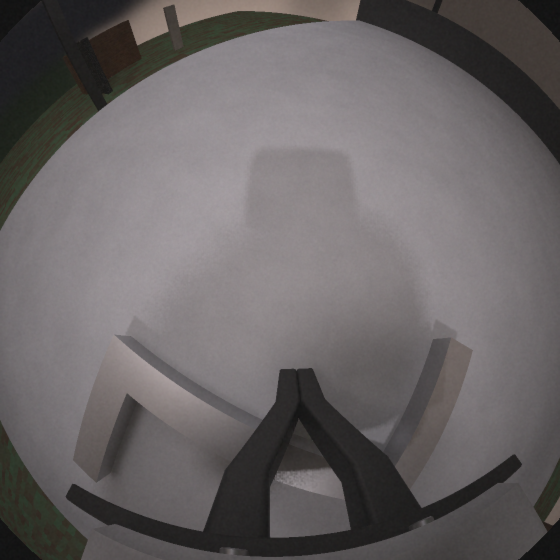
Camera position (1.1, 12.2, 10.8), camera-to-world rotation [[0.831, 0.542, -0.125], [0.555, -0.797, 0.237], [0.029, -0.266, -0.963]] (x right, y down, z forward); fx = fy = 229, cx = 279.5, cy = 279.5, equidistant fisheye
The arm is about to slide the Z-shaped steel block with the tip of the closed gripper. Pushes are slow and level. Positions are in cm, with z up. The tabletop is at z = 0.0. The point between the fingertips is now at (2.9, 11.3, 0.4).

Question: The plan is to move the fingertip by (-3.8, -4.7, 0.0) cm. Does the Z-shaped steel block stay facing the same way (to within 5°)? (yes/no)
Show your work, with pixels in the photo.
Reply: The push goes from (295, 380) to (173, 408).
In the photo, it goes mostly left.
The center of mass is at (259, 445).
The push's line passes above the center of mass.
Pushing left, above the center of mass, turns it counterclockwise.
Answer: no
